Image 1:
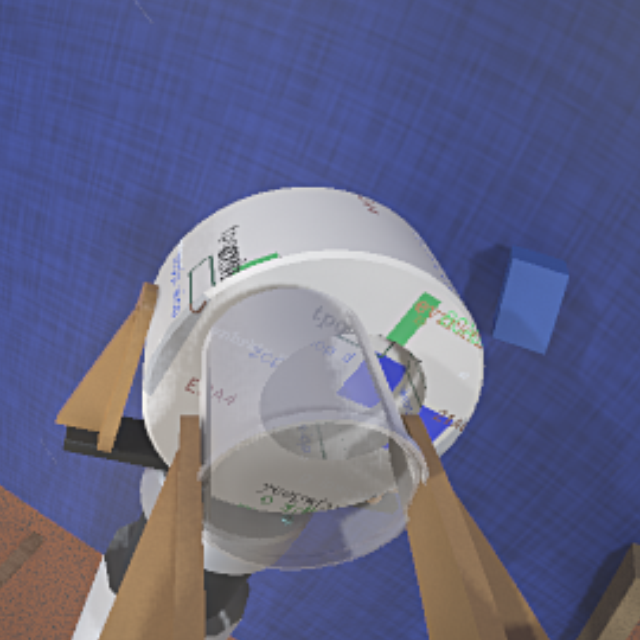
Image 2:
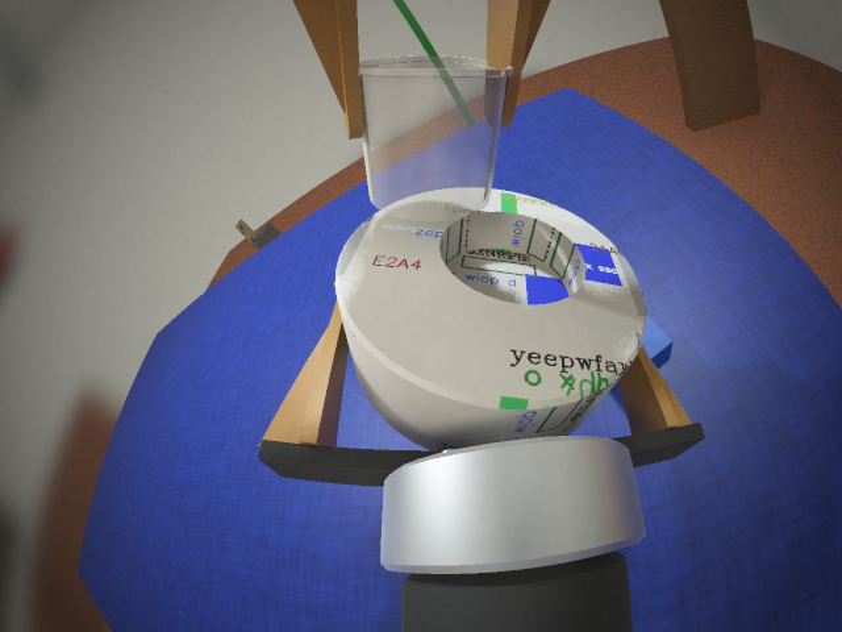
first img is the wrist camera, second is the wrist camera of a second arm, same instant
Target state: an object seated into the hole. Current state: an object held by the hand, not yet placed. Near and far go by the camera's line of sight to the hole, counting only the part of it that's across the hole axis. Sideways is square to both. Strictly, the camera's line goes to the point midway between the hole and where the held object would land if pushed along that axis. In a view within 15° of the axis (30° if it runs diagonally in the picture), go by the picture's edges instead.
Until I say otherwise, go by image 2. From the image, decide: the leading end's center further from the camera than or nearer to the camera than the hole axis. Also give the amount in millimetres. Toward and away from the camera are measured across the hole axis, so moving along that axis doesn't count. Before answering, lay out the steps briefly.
Image 2: leading end at [429, 190], hole at [514, 250]
Image 1: leading end at [286, 359], hole at [344, 402]
Let g be the gap along the axis, d the offset away from image 2's camera, and s the offset to the right in image 2
s ≈ -29.7 mm
In image 2 it looks 13.8 mm out along the axis: 0.82 g + 0.56 d + 0.09 s = 13.8
In image 1 it looks -13.4 mm out along the axis: 0.71 g - 0.47 d + 0.53 s = -13.4
Solving: g = 11.6 mm, d = 12.5 mm
=> 12.5 mm further

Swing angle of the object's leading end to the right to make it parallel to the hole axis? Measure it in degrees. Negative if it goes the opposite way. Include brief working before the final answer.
Leading end at [429, 190]
30 mm back along its center line: [430, 103]
If it were straight, that would be at [431, 103]
The difference has a component of 0.7 px to the left
At about 3.4 px/mm, that's 0.7 / 3.4 = 0.2 mm
Its tail end leans asin(0.2 / 30) = 0° that way
=> 0

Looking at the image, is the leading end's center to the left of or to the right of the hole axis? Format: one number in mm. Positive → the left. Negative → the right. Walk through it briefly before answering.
Leading end at [429, 190], hole at [514, 250]
Gap along the axis ≈ 11.5 mm
Pushed straight in, it lands at [429, 219]
Its miss has a component of 88.6 px to the left
Scale that way ≈ 2.98 px/mm
Offset = 88.6 / 2.98 = 29.7 mm
=> +29.7
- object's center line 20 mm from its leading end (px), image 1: [297, 419]
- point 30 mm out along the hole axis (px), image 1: [365, 485]
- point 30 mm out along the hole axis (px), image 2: [531, 164]
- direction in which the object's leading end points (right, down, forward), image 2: [0.01, 0.67, 0.74]
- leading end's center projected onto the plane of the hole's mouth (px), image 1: [280, 330]

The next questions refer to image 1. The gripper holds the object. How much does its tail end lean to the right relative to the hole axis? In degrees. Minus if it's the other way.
0
